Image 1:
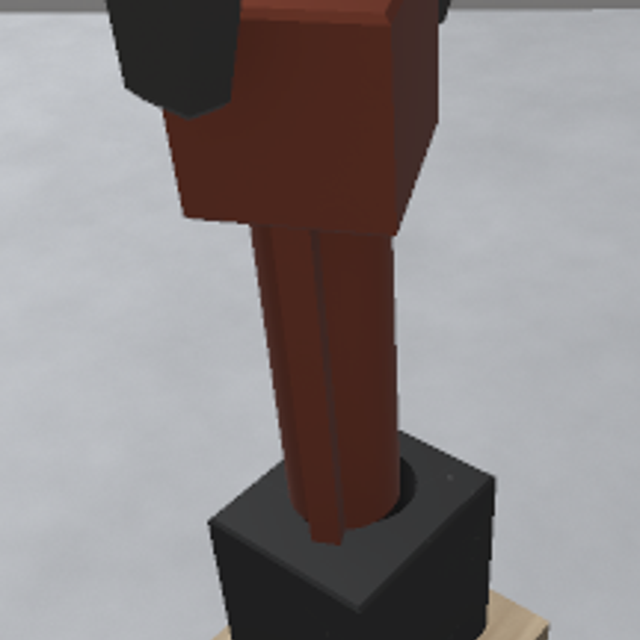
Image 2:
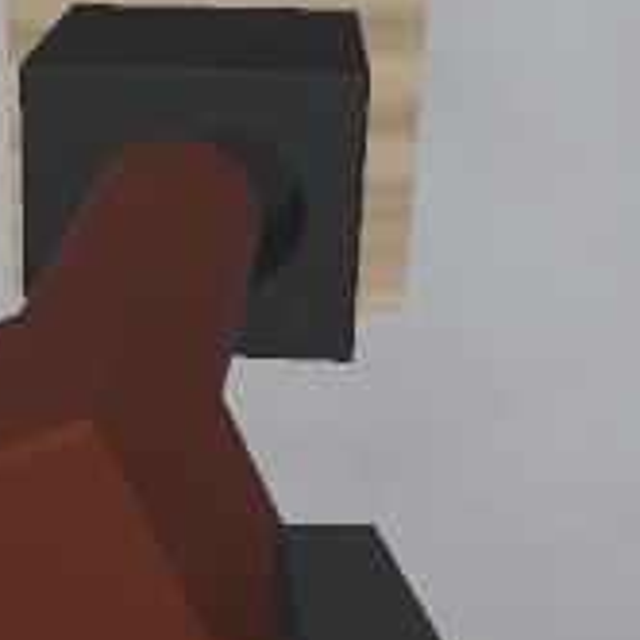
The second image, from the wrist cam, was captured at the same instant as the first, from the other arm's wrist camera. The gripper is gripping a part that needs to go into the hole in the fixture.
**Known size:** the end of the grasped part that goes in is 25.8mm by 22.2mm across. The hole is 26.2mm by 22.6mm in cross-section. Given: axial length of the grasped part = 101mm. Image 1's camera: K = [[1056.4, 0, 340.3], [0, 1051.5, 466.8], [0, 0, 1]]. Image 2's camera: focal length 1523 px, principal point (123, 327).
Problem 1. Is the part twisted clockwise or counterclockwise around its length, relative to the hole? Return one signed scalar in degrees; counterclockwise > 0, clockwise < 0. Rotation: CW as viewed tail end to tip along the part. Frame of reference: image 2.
26
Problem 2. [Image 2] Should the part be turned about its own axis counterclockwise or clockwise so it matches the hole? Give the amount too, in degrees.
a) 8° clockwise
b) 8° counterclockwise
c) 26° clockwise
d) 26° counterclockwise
c
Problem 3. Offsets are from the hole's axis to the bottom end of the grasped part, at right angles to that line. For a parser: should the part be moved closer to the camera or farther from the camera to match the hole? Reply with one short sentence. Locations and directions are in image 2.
It should be moved closer to the camera.
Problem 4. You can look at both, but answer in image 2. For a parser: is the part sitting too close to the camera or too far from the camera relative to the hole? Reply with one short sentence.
It is too far from the camera.
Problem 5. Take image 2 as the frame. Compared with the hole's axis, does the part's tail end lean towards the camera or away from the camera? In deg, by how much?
away, 2°
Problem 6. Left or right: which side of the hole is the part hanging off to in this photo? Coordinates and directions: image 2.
left
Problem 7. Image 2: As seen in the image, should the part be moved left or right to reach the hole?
Right
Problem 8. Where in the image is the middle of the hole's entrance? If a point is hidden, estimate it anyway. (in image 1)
(361, 483)
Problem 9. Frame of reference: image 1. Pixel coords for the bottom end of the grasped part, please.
(344, 487)
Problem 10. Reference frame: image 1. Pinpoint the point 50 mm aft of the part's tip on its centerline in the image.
(326, 282)
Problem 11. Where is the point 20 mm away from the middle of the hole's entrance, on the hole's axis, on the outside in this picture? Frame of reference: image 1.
(357, 408)
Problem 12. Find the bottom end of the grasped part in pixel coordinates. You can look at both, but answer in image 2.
(173, 221)
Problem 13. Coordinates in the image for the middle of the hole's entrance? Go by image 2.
(219, 212)
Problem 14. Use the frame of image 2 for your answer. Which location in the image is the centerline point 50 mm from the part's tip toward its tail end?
(109, 380)
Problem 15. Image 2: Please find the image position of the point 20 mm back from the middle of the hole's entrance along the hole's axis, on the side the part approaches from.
(210, 260)
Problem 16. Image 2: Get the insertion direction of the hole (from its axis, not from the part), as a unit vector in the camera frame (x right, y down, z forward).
[0.11, -0.35, 0.93]
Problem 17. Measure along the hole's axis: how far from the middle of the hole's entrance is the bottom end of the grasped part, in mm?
3.6 mm
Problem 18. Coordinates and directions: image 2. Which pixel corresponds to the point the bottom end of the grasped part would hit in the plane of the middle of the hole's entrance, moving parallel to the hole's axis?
(175, 213)
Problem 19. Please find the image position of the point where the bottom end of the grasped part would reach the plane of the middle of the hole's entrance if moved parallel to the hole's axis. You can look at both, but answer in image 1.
(345, 500)
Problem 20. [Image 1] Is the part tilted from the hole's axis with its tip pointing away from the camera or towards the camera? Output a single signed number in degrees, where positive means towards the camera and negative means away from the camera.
-3
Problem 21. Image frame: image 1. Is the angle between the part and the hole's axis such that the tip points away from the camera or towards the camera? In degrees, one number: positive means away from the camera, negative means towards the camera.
3
